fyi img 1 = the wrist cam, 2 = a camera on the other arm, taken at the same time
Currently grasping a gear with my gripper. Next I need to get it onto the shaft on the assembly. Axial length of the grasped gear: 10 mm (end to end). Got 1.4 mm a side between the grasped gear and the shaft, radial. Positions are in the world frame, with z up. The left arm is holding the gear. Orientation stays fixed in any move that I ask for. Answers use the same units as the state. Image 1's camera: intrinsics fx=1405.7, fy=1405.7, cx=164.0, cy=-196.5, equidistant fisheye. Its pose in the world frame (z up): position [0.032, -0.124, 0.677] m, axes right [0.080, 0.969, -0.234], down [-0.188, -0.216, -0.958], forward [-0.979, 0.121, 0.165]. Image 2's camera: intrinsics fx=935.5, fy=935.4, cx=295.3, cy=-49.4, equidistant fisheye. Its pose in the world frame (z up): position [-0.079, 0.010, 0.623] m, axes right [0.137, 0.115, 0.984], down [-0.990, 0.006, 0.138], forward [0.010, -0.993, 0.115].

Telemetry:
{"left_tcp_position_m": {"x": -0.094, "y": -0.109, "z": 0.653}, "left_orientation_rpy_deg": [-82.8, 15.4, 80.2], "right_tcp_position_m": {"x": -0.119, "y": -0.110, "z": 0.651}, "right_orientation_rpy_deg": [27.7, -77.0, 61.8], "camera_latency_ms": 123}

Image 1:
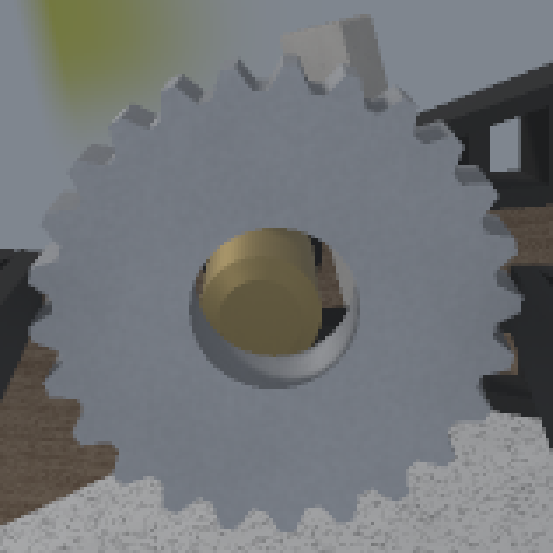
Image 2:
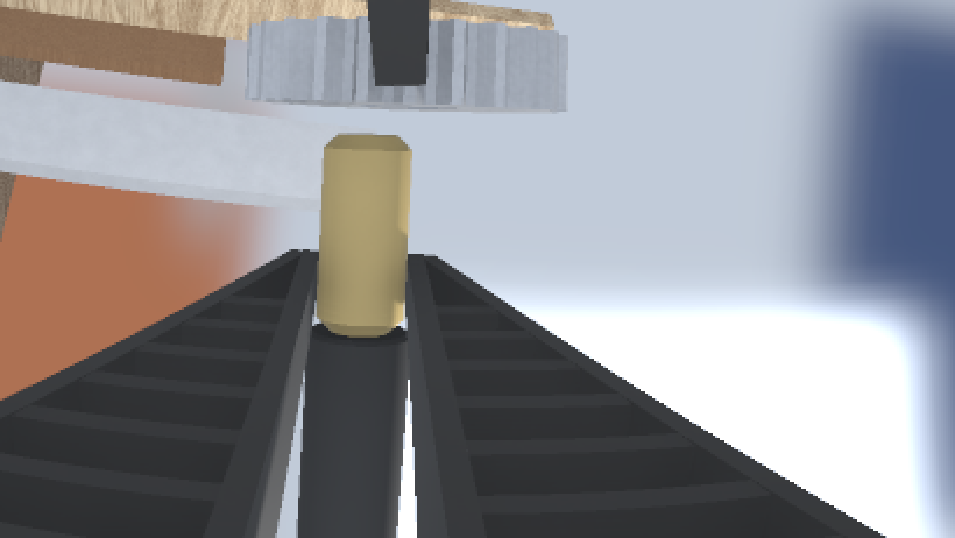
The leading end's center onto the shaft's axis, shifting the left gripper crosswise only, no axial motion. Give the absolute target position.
{"x": -0.095, "y": -0.111, "z": 0.649}
